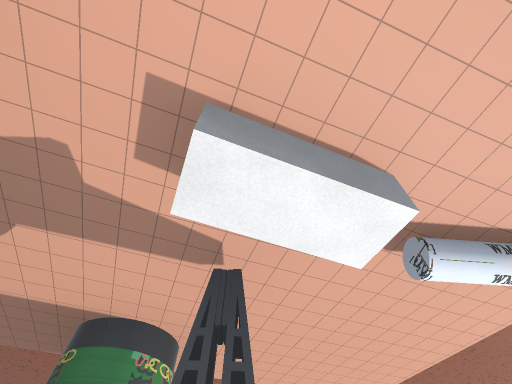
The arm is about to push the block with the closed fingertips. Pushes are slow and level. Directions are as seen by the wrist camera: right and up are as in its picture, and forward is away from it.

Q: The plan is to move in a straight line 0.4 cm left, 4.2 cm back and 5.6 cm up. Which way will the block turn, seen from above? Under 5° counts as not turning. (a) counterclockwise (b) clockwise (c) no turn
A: b

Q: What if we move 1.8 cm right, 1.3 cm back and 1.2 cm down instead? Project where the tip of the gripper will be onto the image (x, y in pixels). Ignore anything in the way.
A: (274, 326)

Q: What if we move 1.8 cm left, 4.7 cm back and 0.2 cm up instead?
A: (129, 339)
